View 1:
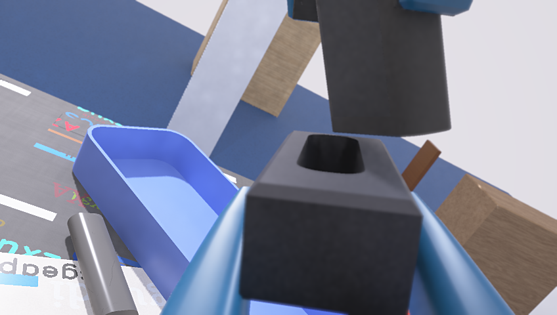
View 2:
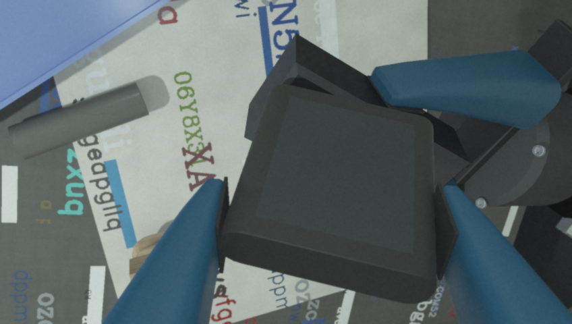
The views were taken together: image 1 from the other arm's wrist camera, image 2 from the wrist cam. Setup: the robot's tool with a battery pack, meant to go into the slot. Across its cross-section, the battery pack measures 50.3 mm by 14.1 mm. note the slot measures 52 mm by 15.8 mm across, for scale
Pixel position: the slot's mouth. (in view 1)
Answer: [331, 150]
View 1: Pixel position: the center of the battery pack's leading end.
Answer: [382, 130]
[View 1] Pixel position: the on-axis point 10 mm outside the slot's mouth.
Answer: [336, 113]
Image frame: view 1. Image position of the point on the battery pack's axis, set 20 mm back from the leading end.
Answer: [374, 59]
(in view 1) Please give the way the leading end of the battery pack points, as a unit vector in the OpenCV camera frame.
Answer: [0.14, 0.98, 0.12]
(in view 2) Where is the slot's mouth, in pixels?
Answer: [342, 148]
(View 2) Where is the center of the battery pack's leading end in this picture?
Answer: [348, 116]
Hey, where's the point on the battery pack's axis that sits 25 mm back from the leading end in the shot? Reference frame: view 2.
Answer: [338, 179]
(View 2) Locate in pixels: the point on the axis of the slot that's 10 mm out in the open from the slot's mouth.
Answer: [345, 167]
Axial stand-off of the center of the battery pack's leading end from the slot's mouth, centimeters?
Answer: 0.55 cm
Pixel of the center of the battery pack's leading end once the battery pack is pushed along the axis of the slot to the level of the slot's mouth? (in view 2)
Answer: [347, 107]
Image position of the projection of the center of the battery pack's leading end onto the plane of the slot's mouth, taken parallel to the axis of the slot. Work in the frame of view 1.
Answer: [380, 149]
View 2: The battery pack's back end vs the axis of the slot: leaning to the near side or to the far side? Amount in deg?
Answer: 7° to the far side
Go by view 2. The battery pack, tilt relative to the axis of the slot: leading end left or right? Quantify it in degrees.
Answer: 12° right
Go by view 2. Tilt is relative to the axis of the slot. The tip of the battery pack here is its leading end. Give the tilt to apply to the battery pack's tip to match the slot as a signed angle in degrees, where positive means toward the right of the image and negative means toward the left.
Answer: -12°
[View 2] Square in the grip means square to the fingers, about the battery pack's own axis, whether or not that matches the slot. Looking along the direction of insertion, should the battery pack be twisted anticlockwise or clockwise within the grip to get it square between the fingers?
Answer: anticlockwise
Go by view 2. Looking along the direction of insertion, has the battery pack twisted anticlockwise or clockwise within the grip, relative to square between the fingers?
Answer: clockwise
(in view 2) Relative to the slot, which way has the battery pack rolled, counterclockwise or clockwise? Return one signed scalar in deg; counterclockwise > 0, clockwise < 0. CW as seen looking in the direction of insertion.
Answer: 23
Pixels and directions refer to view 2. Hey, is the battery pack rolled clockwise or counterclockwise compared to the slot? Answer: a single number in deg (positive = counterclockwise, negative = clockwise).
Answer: 23
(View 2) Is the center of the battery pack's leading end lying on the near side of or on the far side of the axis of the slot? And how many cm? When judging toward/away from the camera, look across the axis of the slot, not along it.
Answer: 1.57 cm to the near side
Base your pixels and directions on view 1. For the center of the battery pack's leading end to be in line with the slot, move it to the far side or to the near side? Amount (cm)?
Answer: 0.91 cm to the near side
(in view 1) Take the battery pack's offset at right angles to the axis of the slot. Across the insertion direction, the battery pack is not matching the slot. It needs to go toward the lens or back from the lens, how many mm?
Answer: Toward the lens, 9.1 mm.
